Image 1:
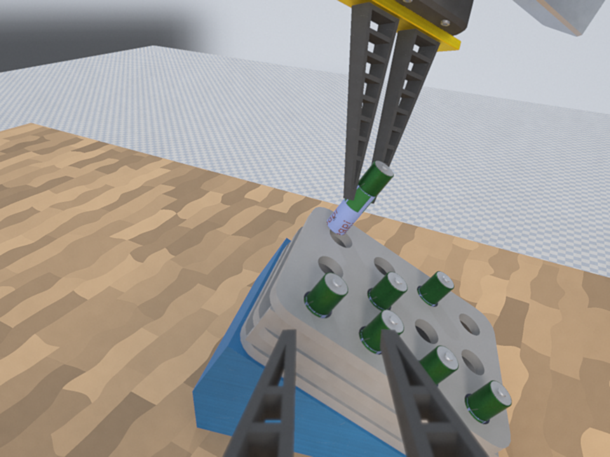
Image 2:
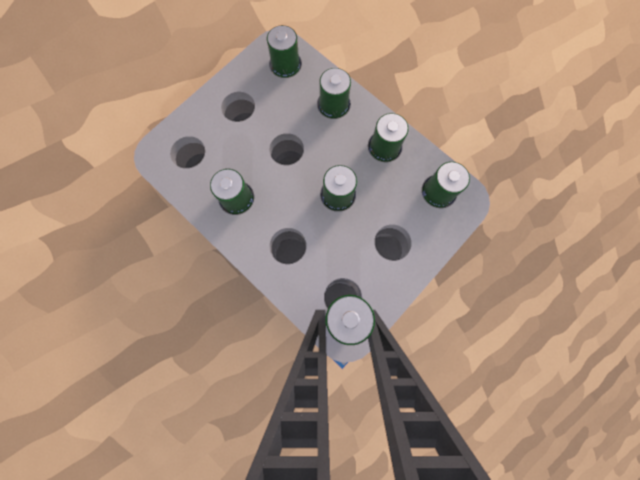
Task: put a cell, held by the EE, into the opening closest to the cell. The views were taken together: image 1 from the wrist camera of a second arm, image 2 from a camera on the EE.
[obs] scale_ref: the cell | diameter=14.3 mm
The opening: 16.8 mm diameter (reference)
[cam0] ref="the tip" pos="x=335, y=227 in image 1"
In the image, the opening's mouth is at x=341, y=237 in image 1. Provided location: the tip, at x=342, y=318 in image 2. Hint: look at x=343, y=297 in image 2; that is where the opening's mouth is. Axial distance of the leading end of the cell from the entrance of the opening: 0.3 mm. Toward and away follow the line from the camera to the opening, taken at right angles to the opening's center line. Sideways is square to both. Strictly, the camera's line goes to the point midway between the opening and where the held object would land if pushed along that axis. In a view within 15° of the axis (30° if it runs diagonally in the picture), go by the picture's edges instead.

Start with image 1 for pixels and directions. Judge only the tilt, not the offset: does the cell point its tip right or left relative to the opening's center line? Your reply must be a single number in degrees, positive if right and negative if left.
-1
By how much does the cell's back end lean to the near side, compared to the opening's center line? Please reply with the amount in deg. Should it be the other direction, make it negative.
-1
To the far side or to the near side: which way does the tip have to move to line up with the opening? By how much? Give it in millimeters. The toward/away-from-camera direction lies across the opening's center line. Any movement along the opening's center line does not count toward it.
Near side, 5.7 mm
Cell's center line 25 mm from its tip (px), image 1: x=358, y=199
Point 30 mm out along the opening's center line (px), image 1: x=369, y=203
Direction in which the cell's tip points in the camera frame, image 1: [-0.52, 0.67, 0.53]
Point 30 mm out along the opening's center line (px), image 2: x=348, y=293
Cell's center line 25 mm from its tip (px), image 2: x=345, y=318
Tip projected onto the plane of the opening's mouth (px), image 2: x=342, y=318
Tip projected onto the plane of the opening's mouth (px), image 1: x=335, y=227
